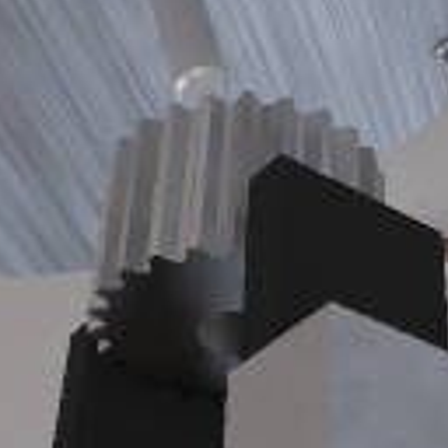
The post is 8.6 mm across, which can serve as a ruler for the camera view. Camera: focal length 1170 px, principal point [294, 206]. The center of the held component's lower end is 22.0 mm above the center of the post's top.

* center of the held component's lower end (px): [247, 186]
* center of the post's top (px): [204, 92]
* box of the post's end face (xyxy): [181, 74, 226, 110]
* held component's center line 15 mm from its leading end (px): [241, 280]
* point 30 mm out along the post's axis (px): [249, 239]
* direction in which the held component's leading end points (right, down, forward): [0.02, -0.79, 0.61]
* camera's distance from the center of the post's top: 17.2 cm
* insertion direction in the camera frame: [-0.25, -0.70, 0.67]
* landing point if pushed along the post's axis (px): [213, 82]
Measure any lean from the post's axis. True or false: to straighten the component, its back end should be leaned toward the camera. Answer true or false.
true
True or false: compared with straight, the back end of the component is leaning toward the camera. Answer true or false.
false
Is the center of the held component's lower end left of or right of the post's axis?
right
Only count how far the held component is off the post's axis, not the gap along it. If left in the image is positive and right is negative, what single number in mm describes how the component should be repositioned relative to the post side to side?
+1.8 mm
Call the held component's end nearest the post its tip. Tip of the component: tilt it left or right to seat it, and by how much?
Left by 16.3°
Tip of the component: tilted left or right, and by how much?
Right by 16.3°
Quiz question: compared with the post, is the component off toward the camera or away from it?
Toward it
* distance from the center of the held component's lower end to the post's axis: 2.2 mm
